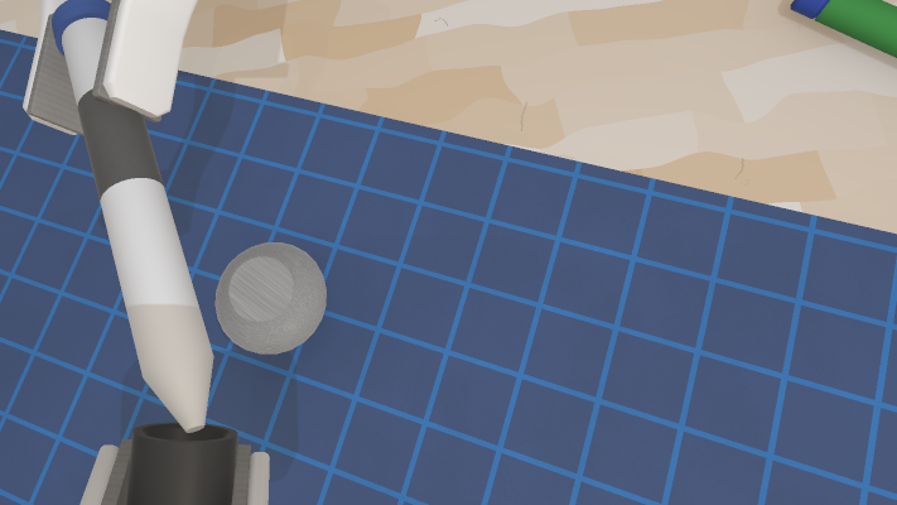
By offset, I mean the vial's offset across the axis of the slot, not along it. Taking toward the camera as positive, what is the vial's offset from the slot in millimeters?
3 mm
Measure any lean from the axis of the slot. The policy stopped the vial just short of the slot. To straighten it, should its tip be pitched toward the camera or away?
Its tip should be pitched away from the camera.
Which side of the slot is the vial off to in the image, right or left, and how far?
Right, 1 mm
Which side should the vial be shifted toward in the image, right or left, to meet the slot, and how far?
Left, 1 mm
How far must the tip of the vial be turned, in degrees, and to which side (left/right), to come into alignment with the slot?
19 degrees, left
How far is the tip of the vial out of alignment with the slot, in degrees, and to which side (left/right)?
19 degrees, right
